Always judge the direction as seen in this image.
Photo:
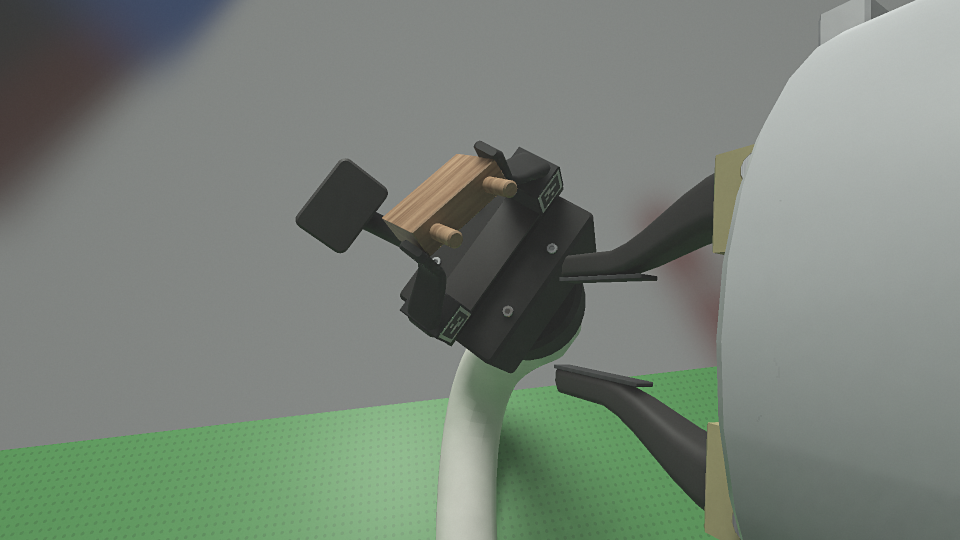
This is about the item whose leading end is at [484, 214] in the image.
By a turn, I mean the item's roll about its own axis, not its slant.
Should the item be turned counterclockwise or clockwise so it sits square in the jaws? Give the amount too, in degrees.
counterclockwise, 13°
